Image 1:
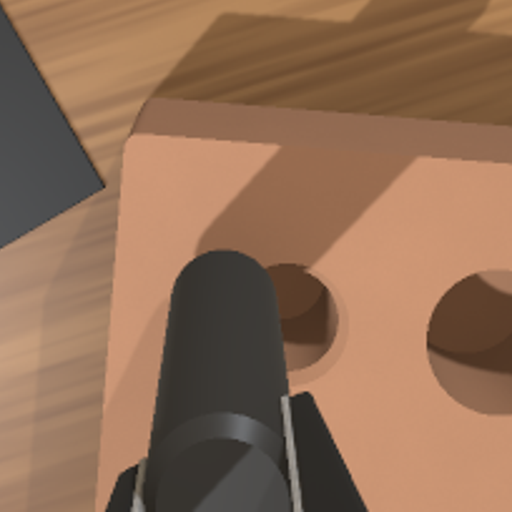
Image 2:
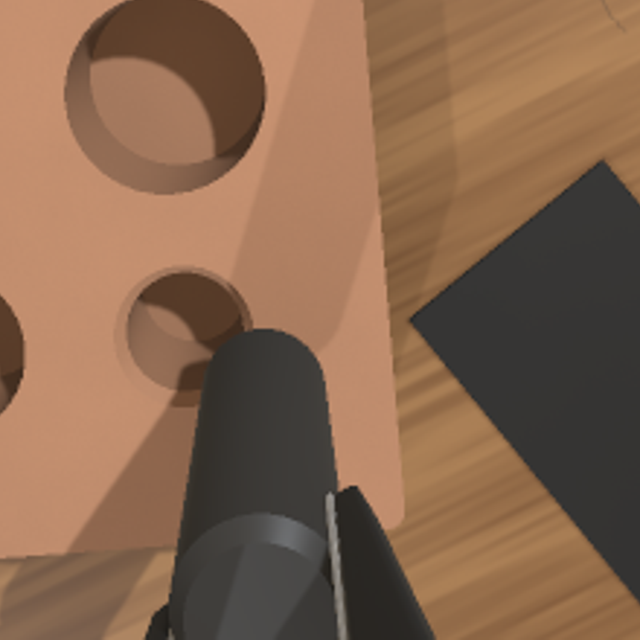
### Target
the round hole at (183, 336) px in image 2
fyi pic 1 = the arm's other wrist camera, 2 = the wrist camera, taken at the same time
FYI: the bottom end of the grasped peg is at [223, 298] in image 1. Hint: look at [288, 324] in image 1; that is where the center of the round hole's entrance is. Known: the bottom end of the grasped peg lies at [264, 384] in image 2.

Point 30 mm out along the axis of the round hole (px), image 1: [303, 420]
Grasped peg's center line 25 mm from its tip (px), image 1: [223, 372]
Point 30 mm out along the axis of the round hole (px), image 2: [163, 426]
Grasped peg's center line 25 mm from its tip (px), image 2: [262, 469]
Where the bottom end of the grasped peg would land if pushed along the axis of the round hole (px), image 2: [264, 369]
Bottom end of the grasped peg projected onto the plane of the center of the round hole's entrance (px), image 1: [223, 285]
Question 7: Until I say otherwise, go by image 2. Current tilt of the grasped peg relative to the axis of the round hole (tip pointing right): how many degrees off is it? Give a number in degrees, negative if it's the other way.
0
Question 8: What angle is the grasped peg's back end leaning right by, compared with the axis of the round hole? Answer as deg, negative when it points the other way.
0
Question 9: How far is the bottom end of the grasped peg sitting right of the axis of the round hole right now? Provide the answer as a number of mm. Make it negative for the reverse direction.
15.8
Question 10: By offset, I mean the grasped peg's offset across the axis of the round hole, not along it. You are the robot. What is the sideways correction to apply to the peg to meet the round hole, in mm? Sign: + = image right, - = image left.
-15.8 mm
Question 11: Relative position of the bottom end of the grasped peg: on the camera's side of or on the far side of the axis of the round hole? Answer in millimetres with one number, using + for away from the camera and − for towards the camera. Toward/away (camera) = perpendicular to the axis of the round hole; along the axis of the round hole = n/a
4.4
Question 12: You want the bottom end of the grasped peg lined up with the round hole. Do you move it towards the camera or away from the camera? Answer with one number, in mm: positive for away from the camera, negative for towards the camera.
-4.4
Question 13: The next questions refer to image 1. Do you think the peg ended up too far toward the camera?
Yes
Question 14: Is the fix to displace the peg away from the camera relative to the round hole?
Yes
